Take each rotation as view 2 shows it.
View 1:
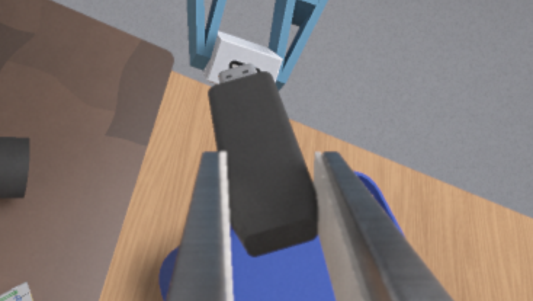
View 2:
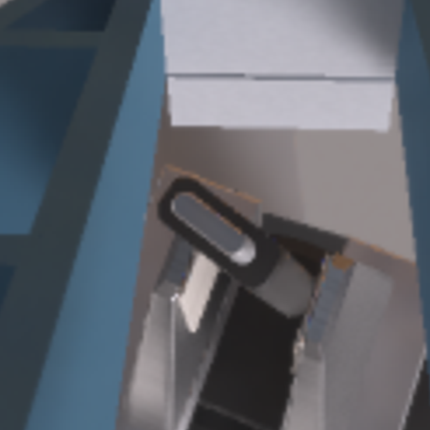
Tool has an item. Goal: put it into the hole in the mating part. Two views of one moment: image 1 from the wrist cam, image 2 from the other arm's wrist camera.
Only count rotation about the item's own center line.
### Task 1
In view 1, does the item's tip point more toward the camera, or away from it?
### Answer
Away

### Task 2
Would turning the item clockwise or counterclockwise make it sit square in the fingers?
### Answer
Counterclockwise
